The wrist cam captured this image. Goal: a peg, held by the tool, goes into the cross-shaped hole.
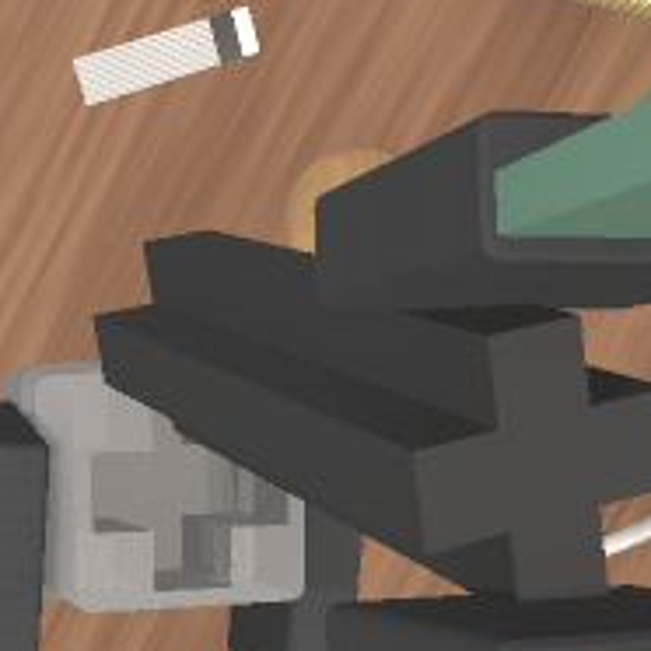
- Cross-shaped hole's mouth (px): [191, 489]
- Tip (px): [190, 330]
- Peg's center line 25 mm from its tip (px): [274, 362]
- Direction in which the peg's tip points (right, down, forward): [-0.45, -0.18, 0.87]

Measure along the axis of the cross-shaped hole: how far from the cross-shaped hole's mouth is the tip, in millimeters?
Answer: Unclear from nearly end-on: roughly 0 to 6 mm. A look from the side would help.
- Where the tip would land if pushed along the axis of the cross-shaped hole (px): [185, 331]
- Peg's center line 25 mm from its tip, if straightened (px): [254, 321]

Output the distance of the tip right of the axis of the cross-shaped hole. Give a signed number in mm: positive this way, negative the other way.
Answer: -0.7

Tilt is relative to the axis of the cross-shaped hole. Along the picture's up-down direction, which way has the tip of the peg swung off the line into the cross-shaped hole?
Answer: Upward

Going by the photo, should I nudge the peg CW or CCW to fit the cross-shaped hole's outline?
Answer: Nudge it 11° CW.

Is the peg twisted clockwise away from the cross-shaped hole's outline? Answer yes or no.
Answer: No

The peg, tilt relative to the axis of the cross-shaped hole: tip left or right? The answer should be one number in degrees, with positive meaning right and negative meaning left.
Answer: -5

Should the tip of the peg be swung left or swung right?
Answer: It should be swung right.

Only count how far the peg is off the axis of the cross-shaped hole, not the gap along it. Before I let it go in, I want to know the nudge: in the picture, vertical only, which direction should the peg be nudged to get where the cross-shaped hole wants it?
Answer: Down

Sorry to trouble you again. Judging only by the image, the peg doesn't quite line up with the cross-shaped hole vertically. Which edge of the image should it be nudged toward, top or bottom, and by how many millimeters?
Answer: Bottom, 17.8 mm

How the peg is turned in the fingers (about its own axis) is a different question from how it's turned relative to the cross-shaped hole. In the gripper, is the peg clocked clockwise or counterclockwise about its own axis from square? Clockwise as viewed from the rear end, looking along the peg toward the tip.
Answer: Counterclockwise
